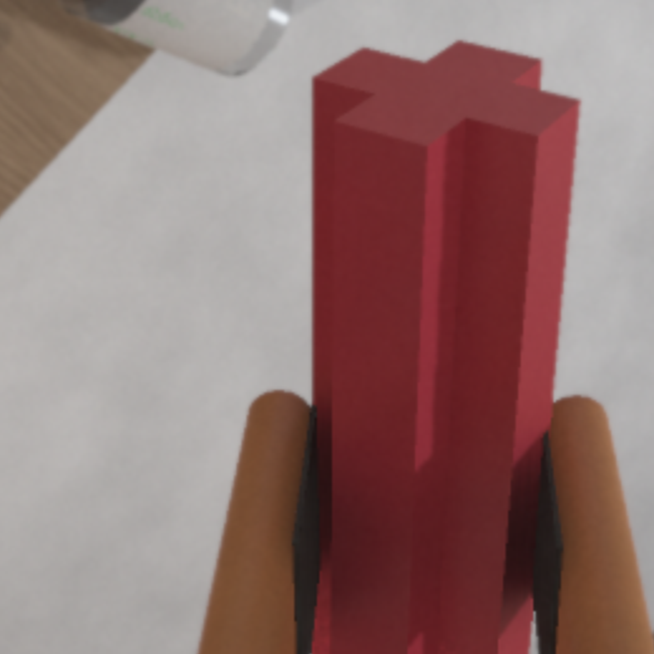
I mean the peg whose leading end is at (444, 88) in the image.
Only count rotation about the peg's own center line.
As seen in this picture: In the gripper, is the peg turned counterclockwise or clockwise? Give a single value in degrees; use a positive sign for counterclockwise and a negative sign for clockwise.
-29

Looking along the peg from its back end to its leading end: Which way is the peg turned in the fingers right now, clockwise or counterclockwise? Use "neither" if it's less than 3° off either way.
Counterclockwise
